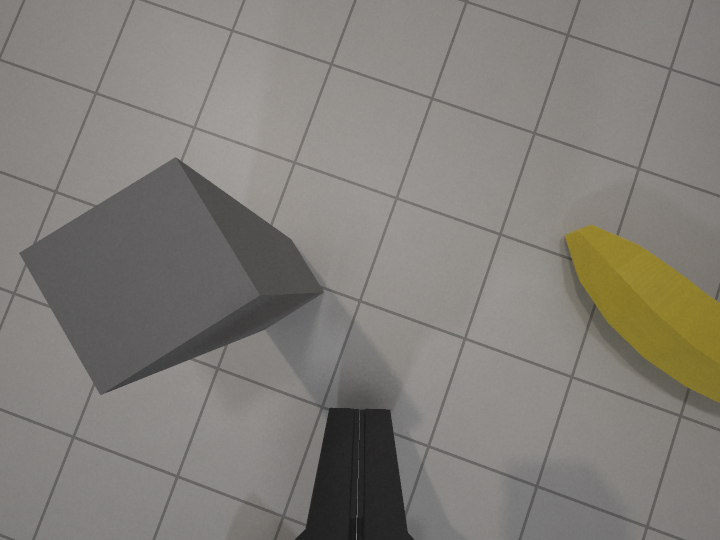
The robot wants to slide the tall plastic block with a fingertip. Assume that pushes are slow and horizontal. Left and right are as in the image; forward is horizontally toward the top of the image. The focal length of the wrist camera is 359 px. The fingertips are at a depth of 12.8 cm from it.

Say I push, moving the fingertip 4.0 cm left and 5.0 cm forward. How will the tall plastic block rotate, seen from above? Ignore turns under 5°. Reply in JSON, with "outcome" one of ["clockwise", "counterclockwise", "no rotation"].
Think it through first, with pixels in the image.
The push goes from [359, 426] to [250, 287].
In the image, it goes mostly up.
The center of mass is at [239, 281]. Projected to the push's height, it's at [271, 283].
The push's line passes left of the center of mass.
Pushing up, left of the center of mass, turns it clockwise.
Answer: {"outcome": "clockwise"}
